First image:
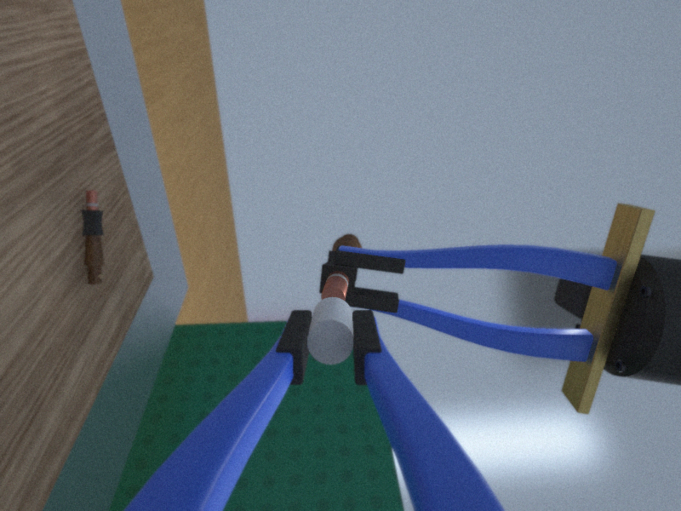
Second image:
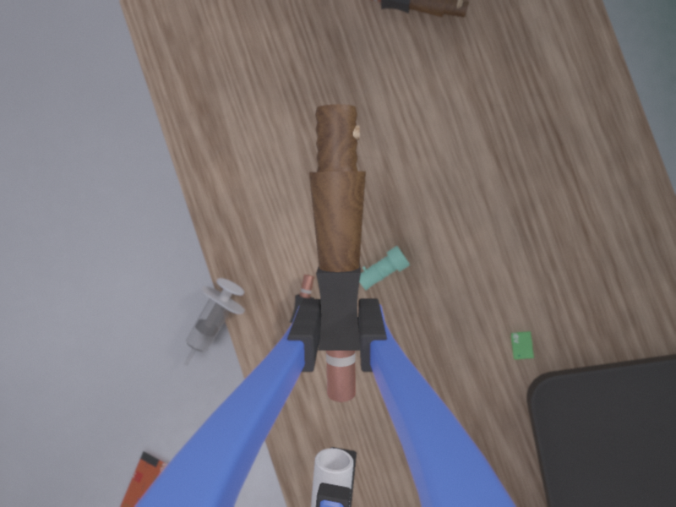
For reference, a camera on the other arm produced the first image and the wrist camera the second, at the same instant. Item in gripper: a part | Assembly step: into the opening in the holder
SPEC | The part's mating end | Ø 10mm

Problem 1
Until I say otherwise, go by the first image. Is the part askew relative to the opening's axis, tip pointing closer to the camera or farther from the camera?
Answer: Farther
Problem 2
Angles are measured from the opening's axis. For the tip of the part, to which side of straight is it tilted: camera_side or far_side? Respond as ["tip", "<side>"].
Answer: ["tip", "far_side"]
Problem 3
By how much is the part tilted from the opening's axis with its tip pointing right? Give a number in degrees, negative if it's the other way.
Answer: -4
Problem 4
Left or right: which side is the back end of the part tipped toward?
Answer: Right
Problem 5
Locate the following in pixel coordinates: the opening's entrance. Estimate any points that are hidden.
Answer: (332, 315)
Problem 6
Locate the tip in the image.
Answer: (333, 297)
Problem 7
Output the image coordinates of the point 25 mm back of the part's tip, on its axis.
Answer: (338, 278)
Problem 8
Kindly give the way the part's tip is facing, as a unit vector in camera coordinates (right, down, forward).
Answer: [-0.09, 0.26, -0.96]
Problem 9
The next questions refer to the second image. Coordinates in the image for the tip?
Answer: (341, 394)
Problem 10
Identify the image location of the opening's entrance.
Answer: (334, 459)
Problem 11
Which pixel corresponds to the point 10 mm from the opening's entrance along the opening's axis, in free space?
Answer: (336, 433)
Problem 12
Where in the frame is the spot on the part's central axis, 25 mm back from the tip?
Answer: (340, 327)
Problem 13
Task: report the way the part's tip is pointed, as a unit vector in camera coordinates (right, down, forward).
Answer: [0.02, 0.98, 0.19]
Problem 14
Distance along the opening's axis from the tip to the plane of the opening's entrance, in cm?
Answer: 2.44 cm
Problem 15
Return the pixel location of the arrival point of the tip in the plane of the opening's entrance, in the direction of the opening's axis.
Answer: (335, 458)
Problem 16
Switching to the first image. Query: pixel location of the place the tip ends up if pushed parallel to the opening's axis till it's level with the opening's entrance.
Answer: (331, 316)
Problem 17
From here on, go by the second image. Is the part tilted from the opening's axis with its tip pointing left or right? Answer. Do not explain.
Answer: Right
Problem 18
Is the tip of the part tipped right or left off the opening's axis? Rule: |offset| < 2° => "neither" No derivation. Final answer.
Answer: Right
